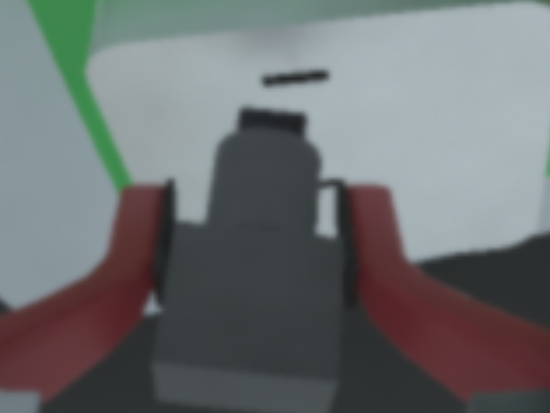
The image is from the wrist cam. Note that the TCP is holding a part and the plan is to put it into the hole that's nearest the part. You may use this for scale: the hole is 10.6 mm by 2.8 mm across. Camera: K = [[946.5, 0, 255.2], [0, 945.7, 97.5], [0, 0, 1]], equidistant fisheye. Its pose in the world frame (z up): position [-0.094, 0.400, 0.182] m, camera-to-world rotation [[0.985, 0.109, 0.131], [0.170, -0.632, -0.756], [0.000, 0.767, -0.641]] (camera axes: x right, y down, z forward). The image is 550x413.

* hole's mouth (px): (295, 78)
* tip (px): (273, 114)
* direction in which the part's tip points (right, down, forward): [0.09, -0.77, 0.63]
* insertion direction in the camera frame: [0.00, -0.77, 0.64]
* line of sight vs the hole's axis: 49°
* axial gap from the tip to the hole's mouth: 8.7 mm
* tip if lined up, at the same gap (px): (296, 122)
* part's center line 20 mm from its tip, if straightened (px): (274, 229)
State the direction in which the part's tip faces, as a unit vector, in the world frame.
[0.09, 0.03, -1.00]
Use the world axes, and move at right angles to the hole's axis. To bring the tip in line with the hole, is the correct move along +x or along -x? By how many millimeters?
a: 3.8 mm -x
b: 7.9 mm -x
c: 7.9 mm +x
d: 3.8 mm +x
d
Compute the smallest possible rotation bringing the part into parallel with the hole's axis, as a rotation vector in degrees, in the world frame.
[-2, 5, 0]
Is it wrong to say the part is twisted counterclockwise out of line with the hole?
Yes
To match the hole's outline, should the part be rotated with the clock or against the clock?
against
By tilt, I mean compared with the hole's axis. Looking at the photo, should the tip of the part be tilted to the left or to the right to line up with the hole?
To the left.
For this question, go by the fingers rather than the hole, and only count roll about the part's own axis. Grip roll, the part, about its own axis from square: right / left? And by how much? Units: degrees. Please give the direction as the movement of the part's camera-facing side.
3° right
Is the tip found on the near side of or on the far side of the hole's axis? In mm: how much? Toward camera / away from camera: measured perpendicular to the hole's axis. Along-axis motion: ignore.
2.0 mm to the near side
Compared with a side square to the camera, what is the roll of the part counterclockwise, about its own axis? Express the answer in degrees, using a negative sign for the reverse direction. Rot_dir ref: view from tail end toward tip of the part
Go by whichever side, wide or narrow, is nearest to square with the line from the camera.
0
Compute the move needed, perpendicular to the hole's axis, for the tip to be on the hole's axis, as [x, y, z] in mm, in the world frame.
[3.8, -1.2, 0.0]
